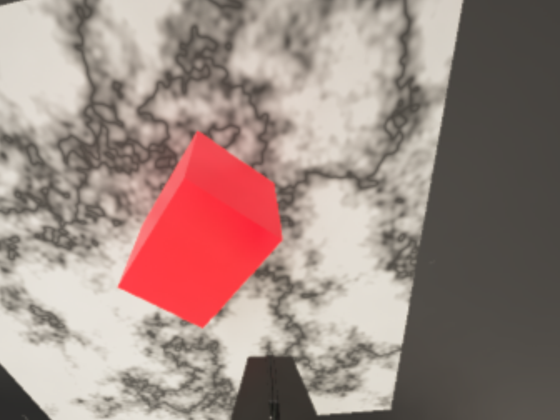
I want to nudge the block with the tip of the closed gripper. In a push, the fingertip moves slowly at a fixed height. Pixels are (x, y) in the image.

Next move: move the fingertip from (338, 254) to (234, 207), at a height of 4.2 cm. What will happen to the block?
It slides, and turns counterclockwise by about 35° (seen from above).

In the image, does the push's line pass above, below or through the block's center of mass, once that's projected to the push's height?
Above it

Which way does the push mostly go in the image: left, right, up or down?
left
